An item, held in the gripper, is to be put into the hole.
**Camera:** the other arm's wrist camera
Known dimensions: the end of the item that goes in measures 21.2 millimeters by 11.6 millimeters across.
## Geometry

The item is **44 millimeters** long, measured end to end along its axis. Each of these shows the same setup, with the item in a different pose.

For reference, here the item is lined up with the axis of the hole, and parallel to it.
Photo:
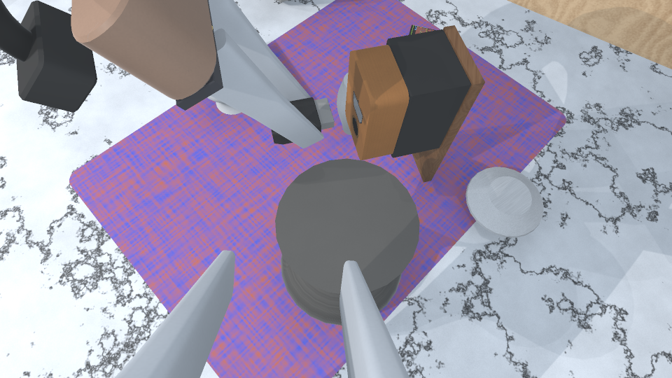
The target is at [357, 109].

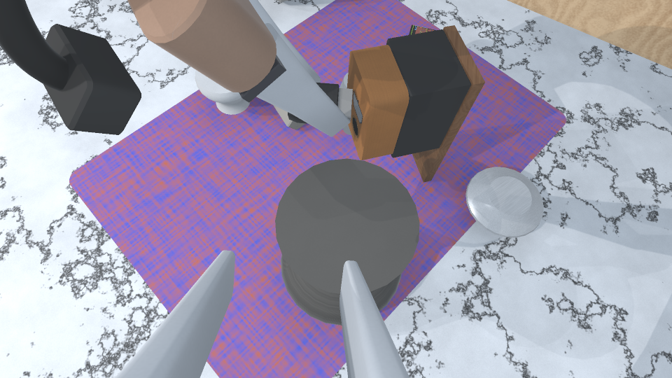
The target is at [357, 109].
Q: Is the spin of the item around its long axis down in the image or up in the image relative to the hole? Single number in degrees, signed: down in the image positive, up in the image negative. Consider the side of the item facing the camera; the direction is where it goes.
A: +17
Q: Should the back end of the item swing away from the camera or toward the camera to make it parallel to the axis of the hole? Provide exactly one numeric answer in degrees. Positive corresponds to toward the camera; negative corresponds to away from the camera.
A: +10
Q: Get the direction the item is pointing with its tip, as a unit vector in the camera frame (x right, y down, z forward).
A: [1.00, 0.07, 0.01]

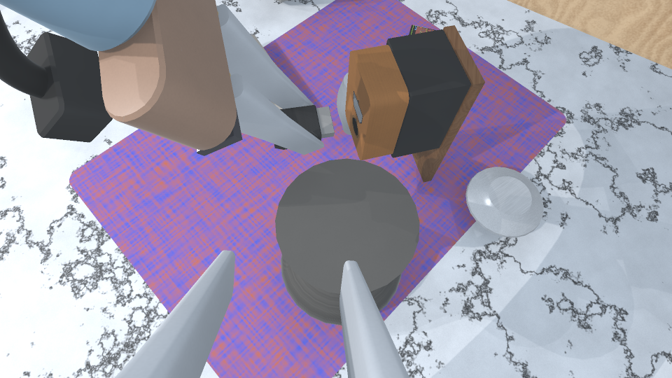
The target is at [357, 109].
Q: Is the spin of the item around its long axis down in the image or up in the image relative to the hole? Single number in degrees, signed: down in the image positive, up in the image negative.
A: +10
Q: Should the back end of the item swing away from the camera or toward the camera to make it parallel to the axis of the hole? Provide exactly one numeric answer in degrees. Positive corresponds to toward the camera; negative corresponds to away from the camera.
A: 0
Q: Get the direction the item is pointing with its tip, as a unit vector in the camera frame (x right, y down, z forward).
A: [0.98, -0.16, 0.15]

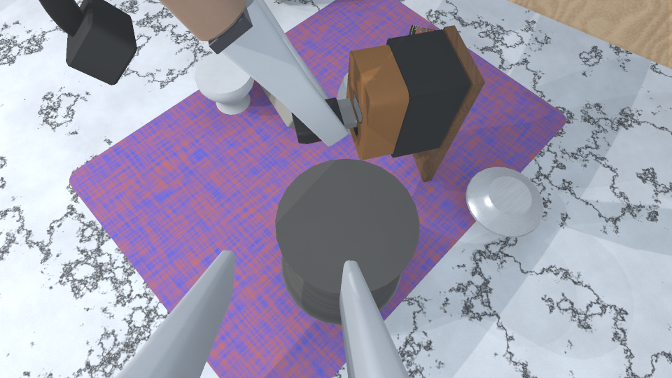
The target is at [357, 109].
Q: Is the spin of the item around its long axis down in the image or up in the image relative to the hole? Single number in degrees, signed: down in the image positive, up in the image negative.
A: +3
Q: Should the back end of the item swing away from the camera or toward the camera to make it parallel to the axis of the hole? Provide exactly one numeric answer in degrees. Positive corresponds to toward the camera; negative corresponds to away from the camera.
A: +2
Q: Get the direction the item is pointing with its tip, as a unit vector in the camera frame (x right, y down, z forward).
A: [0.97, -0.22, 0.10]

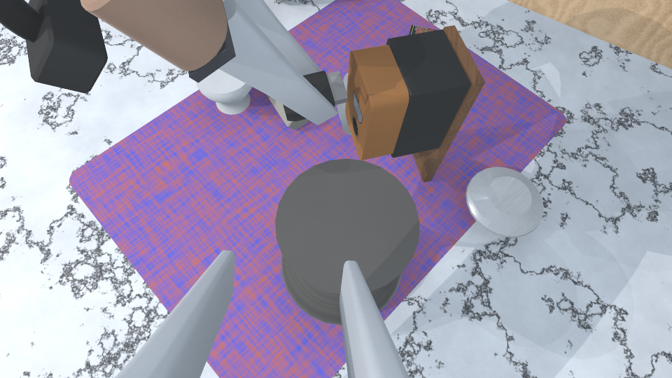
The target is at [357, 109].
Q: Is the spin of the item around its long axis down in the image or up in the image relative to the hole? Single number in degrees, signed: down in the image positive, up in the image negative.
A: +13
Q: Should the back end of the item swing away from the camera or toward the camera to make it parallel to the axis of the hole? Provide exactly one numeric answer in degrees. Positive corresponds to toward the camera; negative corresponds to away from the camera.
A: +1
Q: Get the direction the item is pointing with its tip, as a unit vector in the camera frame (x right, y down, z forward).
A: [0.96, -0.26, 0.10]

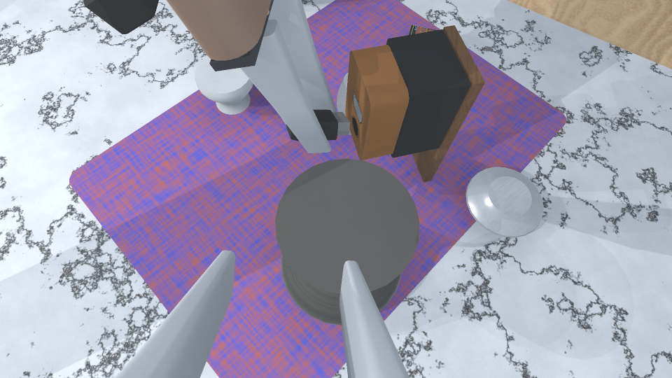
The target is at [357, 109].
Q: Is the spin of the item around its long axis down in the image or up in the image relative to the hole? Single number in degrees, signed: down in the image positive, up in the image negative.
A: -31
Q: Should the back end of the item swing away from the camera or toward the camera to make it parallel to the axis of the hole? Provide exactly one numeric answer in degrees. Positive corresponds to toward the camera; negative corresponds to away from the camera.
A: -6
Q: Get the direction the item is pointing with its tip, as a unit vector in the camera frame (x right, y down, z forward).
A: [0.96, -0.07, 0.26]

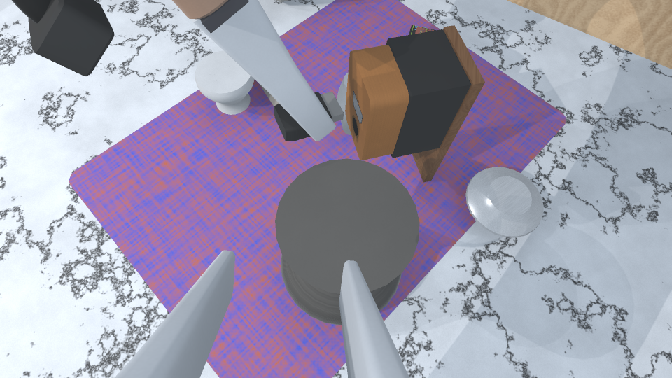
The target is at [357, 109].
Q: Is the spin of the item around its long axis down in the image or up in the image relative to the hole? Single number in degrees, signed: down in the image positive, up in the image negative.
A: -1
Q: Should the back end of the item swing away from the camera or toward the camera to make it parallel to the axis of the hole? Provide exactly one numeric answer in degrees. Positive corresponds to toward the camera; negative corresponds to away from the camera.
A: -9
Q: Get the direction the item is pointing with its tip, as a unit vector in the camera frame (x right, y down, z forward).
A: [0.91, -0.31, 0.27]

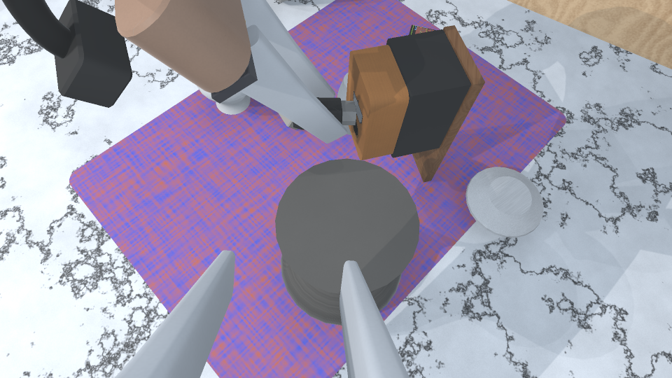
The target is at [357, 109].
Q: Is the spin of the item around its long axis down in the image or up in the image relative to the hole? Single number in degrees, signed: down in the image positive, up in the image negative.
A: -31
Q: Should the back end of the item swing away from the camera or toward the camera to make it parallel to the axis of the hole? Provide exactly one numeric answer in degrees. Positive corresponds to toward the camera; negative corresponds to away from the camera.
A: +7
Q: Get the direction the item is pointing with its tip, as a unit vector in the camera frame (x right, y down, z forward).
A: [1.00, 0.00, 0.05]
